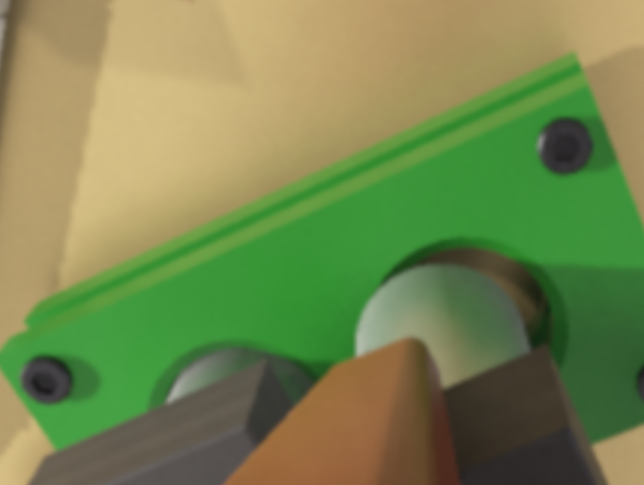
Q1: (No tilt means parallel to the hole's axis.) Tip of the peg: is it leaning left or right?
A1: Left.
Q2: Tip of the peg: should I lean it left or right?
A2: Right.
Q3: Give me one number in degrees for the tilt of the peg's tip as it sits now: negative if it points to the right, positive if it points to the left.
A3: +3.4°
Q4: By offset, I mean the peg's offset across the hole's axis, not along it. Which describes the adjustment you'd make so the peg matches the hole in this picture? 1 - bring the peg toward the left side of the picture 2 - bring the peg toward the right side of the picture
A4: 2
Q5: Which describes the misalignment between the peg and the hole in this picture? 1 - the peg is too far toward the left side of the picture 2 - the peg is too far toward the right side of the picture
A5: 1
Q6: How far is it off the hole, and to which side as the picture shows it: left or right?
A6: 3.6 mm to the left
